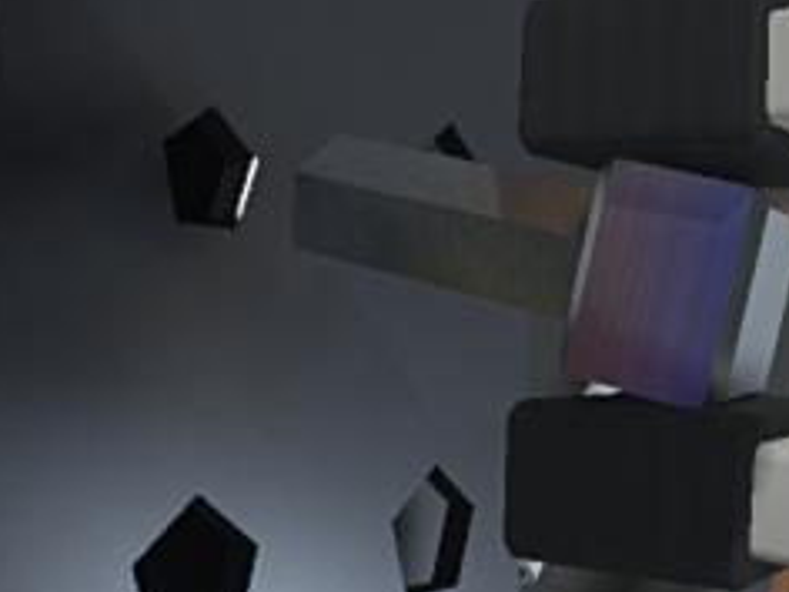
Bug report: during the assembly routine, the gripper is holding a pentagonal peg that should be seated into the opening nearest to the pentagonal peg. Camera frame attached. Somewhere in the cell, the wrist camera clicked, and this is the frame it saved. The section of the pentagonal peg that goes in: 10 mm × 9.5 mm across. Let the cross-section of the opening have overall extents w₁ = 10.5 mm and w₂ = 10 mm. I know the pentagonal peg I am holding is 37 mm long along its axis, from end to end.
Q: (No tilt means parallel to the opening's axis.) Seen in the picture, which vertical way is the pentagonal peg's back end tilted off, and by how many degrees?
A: Down, 13°
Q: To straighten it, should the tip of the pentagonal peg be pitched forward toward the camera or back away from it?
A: The tip should be pitched back away from the camera.
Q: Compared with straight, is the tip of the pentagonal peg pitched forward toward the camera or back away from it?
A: The tip is pitched forward toward the camera.
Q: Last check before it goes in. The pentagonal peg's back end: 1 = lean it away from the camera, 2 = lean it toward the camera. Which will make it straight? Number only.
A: 2
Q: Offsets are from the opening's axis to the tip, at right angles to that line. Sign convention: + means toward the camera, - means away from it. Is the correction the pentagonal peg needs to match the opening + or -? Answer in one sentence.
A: The correction is +.
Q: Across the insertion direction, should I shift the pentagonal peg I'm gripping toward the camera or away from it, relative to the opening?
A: I should shift it toward the camera.
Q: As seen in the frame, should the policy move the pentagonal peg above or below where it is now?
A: Above
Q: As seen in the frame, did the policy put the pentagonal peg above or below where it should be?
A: Below
